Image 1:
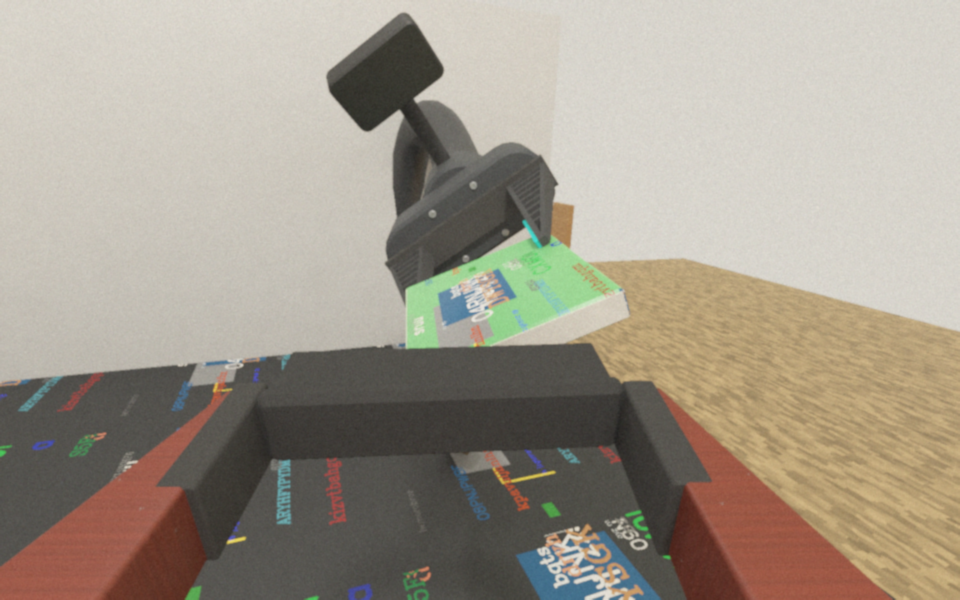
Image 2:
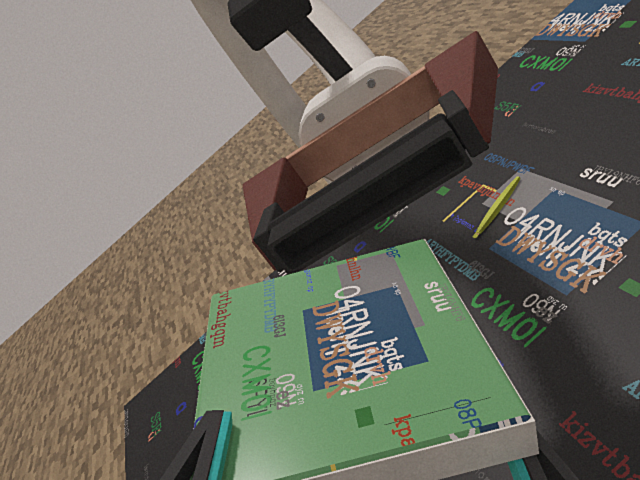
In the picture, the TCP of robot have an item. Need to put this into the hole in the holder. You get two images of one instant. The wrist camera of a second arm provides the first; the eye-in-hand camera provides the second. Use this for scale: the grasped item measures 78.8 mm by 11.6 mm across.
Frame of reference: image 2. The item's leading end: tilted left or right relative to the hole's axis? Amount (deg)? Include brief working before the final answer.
Leading end at (321, 279)
50 mm back along its center line: (337, 361)
If it were straight, that would be at (318, 359)
The difference has a component of 18.6 px right
At about 3.5 px/mm, that's 18.6 / 3.5 = 5.3 mm
Its tail end leans asin(5.3 / 50) = 6° that way, so its leading end points left
Answer: Left, 6°
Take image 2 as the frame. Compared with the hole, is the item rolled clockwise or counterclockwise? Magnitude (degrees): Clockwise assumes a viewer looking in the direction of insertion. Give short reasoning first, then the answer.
Across its leading end, its midline runs from (216, 306) to (425, 251)
Matched to the hole, that would run from (234, 335) to (412, 219)
So it's rolled about 20° clockwise
Answer: Clockwise, 20°
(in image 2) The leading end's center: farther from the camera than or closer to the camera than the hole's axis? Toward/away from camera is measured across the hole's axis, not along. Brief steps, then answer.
Image 2: leading end at (321, 279), hole at (366, 207)
Image 1: leading end at (520, 347), hole at (445, 372)
Let g be the gap along the axis, d the offset away from image 2's camera, and s the offset to the right in image 2
s ≈ -18.2 mm
In image 2 it looks 22.9 mm out along the axis: 0.35 g + 0.93 d + 0.1 s = 22.9
In image 1 it looks 8.0 mm out along the axis: 0.54 g - 0.71 d - 0.45 s = 8.0
Solving: g = 23.1 mm, d = 17.9 mm
Answer: Farther
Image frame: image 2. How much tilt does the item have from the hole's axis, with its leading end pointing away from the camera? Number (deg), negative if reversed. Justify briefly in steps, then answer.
If it were straight, the item would be seen about 27° from end-on
It's seen about 29° from end-on
Its tail end leans 29 - 27 = 2° farther from the camera, so its leading end points closer to the camera
Answer: -2
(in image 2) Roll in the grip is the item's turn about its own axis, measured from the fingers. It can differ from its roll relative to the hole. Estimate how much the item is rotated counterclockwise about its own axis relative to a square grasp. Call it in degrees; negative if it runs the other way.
14
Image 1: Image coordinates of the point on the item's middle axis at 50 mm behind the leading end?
(494, 298)
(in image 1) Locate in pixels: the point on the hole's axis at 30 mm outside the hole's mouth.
(445, 324)
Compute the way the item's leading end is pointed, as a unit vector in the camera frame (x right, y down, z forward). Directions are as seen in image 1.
[0.14, 0.34, -0.93]
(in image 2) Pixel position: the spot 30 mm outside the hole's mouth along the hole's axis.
(371, 238)
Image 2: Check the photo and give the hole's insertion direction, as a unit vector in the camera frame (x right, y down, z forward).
[0.01, -0.40, 0.92]
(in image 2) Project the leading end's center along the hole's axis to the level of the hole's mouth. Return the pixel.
(321, 252)
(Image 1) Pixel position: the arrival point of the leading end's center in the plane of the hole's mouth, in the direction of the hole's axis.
(531, 387)
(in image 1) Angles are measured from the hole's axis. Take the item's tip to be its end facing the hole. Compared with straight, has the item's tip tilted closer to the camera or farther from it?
Closer to the camera.
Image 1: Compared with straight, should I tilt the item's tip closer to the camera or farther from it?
Farther from the camera.
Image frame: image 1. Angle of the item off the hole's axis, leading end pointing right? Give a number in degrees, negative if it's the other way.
5
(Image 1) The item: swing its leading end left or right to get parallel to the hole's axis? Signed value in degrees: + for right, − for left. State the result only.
-5
